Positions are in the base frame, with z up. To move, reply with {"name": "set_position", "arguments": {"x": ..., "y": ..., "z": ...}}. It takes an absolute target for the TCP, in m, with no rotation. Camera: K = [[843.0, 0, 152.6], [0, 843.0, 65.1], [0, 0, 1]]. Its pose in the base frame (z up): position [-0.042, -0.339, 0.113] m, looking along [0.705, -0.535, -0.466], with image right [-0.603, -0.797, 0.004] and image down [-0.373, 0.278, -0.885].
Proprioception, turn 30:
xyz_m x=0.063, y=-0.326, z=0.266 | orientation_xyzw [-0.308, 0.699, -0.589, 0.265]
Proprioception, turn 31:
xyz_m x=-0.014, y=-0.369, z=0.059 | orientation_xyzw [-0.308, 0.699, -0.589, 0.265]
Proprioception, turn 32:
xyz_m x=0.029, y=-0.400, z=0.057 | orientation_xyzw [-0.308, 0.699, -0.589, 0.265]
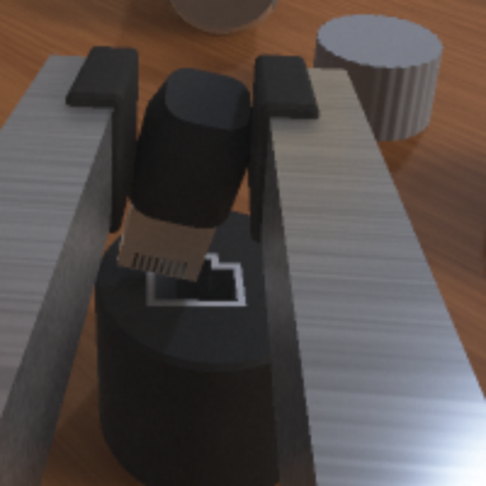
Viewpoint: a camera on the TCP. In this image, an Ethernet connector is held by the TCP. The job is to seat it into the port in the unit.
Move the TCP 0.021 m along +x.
{"name": "set_position", "arguments": {"x": 0.050, "y": -0.400, "z": 0.057}}
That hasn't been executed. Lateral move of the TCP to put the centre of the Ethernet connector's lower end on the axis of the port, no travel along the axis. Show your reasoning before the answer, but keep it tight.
Now at x=0.029, y=-0.400, z=0.057
Move by x=-0.005, y=-0.003, z=0.000
x: 0.029 - 0.005 = 0.024
y: -0.400 - 0.003 = -0.403
z: 0.057 + 0.000 = 0.057
Answer: {"name": "set_position", "arguments": {"x": 0.024, "y": -0.403, "z": 0.057}}
